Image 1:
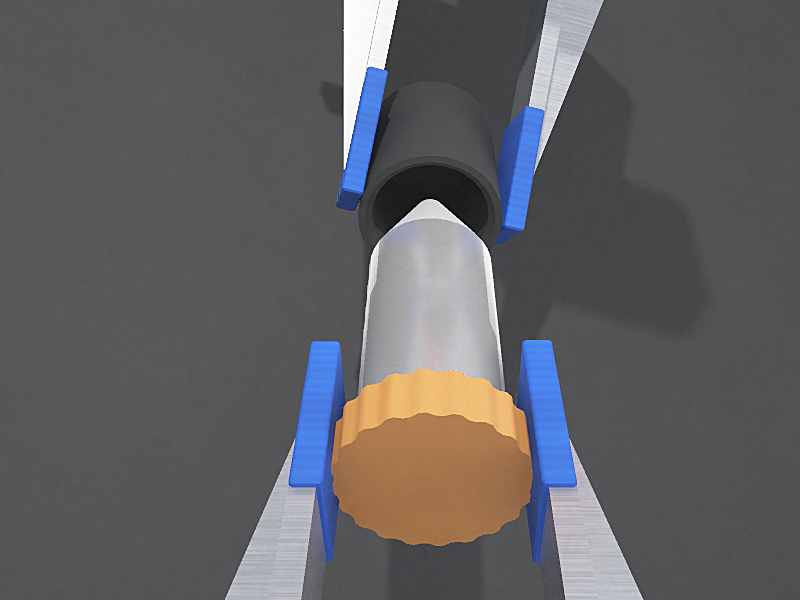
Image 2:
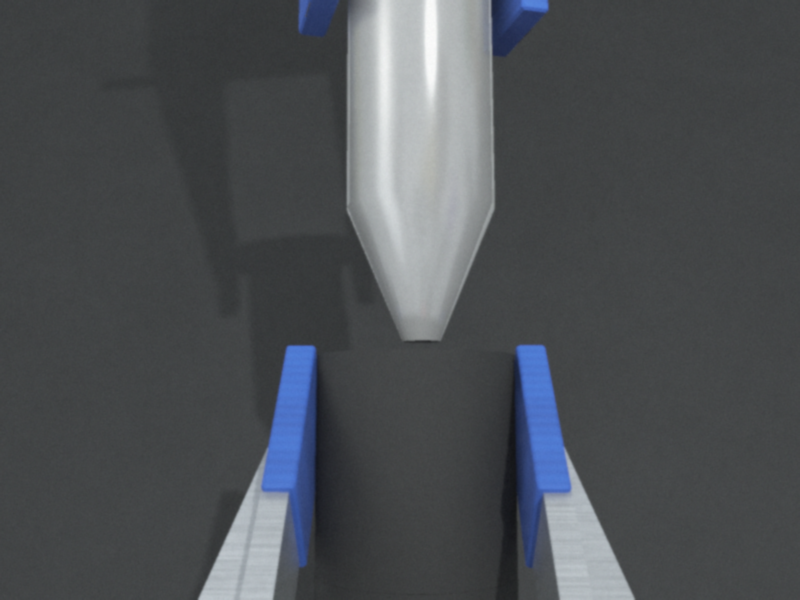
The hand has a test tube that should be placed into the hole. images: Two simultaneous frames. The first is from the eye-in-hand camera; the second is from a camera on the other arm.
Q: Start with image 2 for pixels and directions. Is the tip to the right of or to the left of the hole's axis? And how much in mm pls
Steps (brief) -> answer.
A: Tip at [421, 341], hole at [415, 355]
Gap along the axis ≈ 2.5 mm
Pushed straight in, it lands at [421, 354]
Its miss has a component of 6.0 px to the right
Scale that way ≈ 5.17 px/mm
Offset = 6.0 / 5.17 = 1.2 mm
Answer: 1.2 mm right
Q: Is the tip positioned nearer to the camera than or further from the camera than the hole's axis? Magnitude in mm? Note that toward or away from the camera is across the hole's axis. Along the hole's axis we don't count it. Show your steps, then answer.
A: Image 2: tip at [421, 341], hole at [415, 355]
Image 1: tip at [430, 211], hole at [430, 220]
Let g be the gap along the axis, d the offset away from image 2's camera, and s the offset to the right in image 2
s ≈ 1.2 mm
In image 2 it looks 2.7 mm out along the axis: 1.0 g - 0.06 d = 2.7
In image 1 it looks -2.3 mm out along the axis: 0.54 g + 0.81 d - 0.23 s = -2.3
Solving: g = 2.5 mm, d = -4.1 mm
Answer: 4.1 mm nearer
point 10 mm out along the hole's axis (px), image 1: [430, 241]
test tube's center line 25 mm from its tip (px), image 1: [430, 267]
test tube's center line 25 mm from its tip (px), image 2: [420, 213]
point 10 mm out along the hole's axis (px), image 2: [415, 305]
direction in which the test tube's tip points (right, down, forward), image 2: [0.00, 0.99, -0.13]
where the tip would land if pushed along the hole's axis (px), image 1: [430, 206]
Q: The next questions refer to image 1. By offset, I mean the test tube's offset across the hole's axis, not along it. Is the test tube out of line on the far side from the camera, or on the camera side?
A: On the camera side, 4.4 mm.
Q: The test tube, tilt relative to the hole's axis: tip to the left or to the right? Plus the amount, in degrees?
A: 0 degrees
